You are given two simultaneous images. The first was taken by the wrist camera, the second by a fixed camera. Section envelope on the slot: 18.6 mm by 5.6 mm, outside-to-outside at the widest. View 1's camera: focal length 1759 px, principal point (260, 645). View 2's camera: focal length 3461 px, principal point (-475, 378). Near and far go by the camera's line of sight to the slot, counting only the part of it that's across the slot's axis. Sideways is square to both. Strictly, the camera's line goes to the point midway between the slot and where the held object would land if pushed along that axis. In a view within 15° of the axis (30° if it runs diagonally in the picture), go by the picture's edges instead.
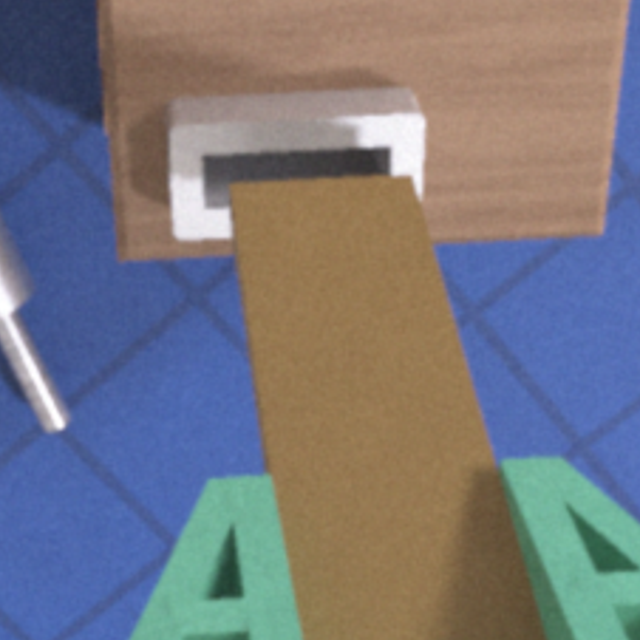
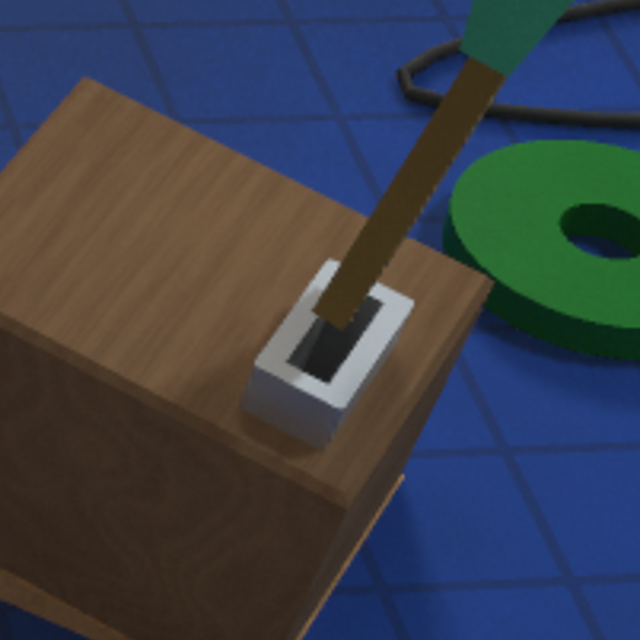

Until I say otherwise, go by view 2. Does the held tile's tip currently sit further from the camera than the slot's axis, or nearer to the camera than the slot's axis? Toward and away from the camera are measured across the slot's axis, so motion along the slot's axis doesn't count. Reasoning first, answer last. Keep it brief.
View 2: tip at (352, 284), slot at (335, 332)
View 1: tip at (320, 198), slot at (297, 178)
Let g be the gap along the axis, d the offset away from view 2's camera, and s the offset to the right in view 2
s ≈ -0.5 mm
In view 2 it looks 6.0 mm out along the axis: 0.78 g + 0.62 d = 6.0
In view 1 it looks 1.6 mm across the axis (right is positive): 0.99 d - 0.12 s = 1.6
Solving: g = 6.5 mm, d = 1.6 mm
=> further

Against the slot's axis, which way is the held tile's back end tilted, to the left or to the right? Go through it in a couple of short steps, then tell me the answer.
Tip at (352, 284)
30 mm back along its center line: (465, 104)
If it were straight, that would be at (440, 89)
The difference has a component of 29.2 px to the right
At about 9.12 px/mm, that's 29.2 / 9.12 = 3.2 mm
Its back end leans asin(3.2 / 30) = 6° that way, so its tip points to the left
=> right
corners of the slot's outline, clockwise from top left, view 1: (201, 155), (392, 145), (390, 200), (203, 210)
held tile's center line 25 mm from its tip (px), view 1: (352, 350)
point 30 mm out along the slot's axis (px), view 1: (334, 322)
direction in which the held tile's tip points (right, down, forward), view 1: [-0.09, -0.70, 0.71]
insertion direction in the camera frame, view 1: [-0.09, -0.61, 0.78]
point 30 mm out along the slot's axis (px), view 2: (421, 142)
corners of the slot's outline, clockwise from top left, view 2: (342, 281), (384, 303), (328, 384), (285, 362)
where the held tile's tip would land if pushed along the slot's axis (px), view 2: (335, 323)
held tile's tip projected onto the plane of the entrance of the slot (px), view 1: (312, 170)

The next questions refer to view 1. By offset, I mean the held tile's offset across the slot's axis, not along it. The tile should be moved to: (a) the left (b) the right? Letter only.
a

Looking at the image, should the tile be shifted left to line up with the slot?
Yes
